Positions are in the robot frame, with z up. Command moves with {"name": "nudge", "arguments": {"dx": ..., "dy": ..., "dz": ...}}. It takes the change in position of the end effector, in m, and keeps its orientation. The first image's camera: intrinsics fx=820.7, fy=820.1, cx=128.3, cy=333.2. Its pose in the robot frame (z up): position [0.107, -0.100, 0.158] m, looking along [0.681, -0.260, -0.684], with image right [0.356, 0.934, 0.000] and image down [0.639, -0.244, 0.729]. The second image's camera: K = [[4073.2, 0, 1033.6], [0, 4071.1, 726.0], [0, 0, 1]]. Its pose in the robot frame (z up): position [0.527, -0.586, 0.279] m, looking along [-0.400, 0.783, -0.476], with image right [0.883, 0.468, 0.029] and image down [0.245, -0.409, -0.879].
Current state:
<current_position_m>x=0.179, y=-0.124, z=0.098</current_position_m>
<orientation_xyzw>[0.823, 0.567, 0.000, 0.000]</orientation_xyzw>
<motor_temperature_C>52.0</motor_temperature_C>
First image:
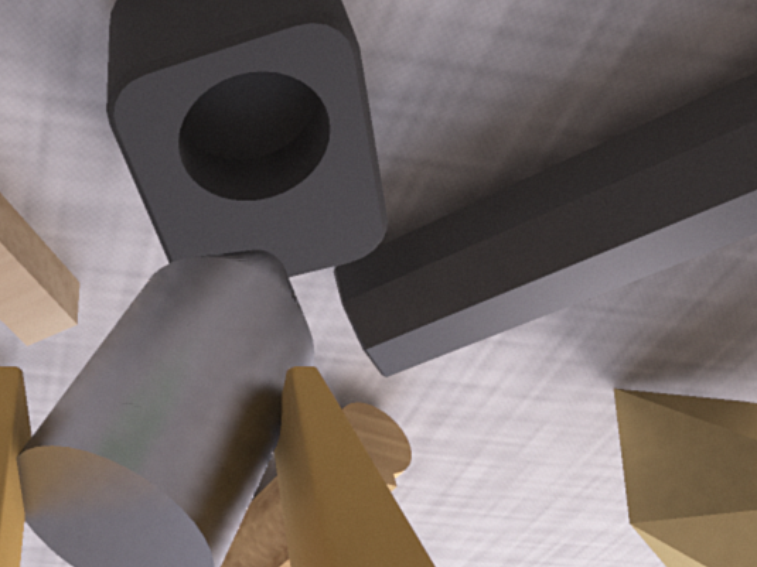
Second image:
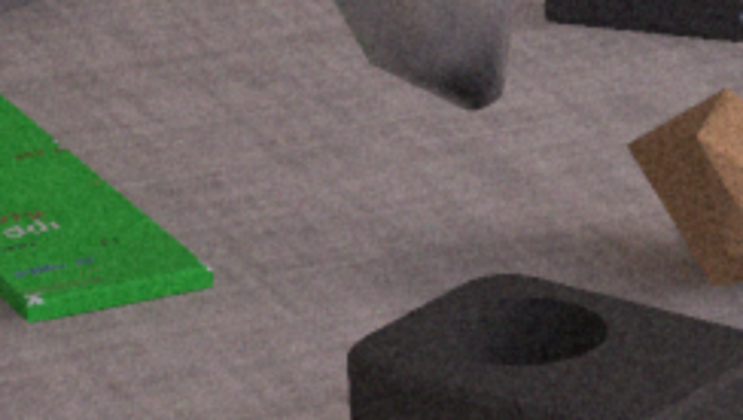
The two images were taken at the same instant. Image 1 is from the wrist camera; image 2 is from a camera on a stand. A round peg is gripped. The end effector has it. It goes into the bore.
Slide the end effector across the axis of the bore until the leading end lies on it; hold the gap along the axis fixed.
{"name": "nudge", "arguments": {"dx": 0.004, "dy": 0.002, "dz": 0.000}}
